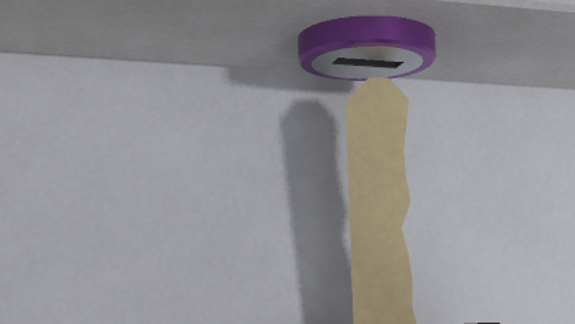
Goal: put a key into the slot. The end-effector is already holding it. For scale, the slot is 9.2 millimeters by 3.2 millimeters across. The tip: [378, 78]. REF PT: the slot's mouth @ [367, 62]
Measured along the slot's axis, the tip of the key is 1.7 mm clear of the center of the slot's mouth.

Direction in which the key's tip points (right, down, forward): [-0.04, -1.00, 0.08]
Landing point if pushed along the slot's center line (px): [377, 66]
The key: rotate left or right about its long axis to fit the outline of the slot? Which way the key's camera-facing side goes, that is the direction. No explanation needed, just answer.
Right
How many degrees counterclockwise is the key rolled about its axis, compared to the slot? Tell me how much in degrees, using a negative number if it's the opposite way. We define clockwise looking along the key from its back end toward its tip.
+20
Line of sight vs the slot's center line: 73 degrees
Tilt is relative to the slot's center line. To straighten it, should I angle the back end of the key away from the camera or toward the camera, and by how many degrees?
Toward the camera, 9 degrees
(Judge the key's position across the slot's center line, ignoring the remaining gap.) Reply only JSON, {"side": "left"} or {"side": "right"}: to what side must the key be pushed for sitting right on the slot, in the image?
{"side": "left"}
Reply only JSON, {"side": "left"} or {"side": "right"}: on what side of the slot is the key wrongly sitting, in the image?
{"side": "right"}
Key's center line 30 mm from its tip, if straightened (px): [386, 305]
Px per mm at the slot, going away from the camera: 2.2
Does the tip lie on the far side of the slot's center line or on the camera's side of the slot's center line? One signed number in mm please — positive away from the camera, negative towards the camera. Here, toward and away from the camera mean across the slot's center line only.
+2
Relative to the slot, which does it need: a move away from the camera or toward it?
toward
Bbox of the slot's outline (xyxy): [330, 57, 404, 68]
